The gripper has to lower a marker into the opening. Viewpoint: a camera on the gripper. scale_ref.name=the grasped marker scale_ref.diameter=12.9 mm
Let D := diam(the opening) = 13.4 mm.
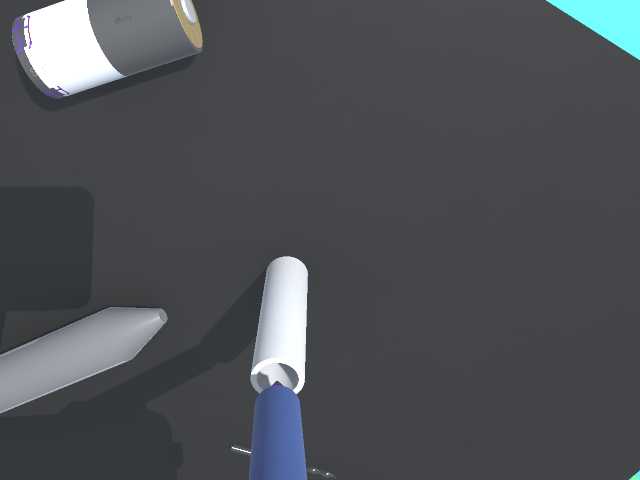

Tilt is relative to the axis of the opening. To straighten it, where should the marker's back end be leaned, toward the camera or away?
It should be leaned away from the camera.
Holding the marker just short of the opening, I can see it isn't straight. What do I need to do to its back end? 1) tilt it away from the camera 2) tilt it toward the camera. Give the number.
1
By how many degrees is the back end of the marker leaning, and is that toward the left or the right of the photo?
2°, toward the right.
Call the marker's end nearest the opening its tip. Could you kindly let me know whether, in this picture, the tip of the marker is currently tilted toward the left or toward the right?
The tip is tilted toward the left.
